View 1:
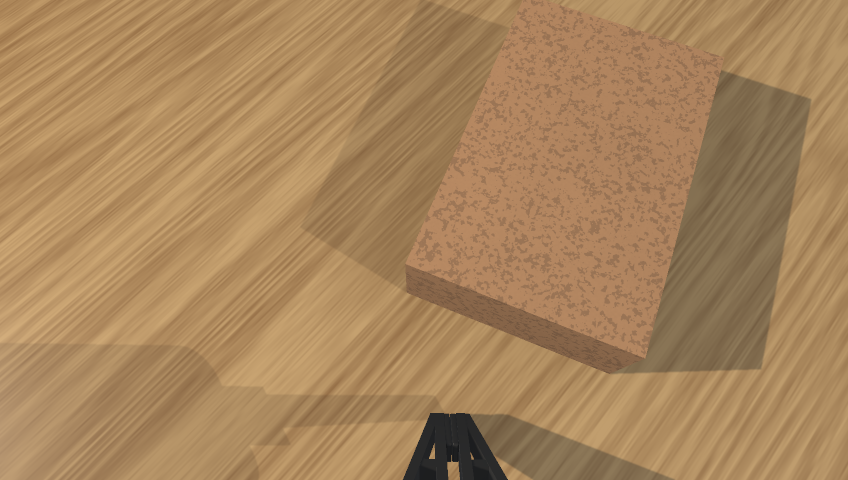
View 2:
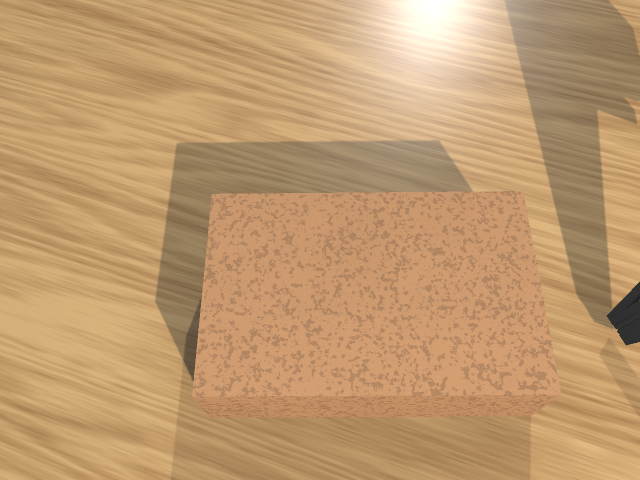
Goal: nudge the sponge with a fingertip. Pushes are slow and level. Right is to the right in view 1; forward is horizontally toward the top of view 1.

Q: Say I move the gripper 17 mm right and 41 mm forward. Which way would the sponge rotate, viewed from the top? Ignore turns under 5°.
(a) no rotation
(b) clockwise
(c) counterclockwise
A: a

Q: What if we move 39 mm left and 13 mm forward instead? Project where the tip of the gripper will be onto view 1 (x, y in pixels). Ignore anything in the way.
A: (322, 377)

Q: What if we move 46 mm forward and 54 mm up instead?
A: (459, 208)
